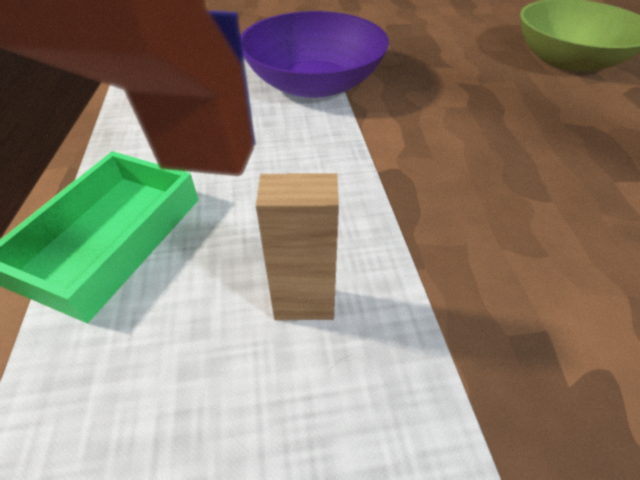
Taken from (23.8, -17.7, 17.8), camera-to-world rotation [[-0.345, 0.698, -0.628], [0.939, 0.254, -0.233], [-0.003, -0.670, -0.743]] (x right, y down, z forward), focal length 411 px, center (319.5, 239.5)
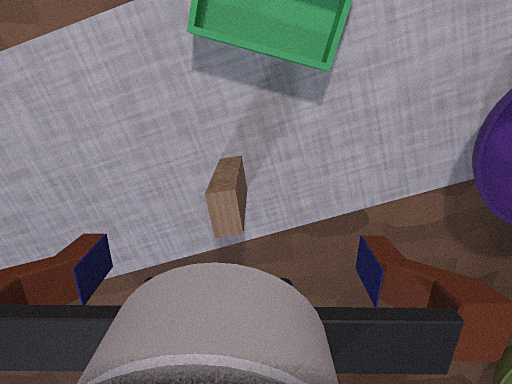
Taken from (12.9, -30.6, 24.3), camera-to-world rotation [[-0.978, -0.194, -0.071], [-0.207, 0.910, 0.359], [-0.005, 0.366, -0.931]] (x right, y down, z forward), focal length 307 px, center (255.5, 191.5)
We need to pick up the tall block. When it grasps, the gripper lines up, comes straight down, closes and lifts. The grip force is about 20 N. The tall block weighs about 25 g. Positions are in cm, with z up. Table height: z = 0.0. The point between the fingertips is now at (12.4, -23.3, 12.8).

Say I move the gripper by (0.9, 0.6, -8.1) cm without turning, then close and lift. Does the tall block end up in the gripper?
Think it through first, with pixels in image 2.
Open fingertips: (149, 192) and (306, 193)
Their height above the table: 4.7 cm
Way in: clear.
The fingers overlap it by 3.0 cm from their tips.
Width at the pads: 1.9 cm
Once gripped, the pads press on it head-on.
Weight: about 25 g
Center of mass: (229, 191), 0.2 cm horizontally from the middle of where it's gripped
The pads can hold that.
Answer: Yes

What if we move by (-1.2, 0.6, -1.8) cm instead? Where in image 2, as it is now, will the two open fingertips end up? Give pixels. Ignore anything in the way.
(149, 245) and (365, 246)

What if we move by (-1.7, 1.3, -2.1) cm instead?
(160, 255) and (368, 256)
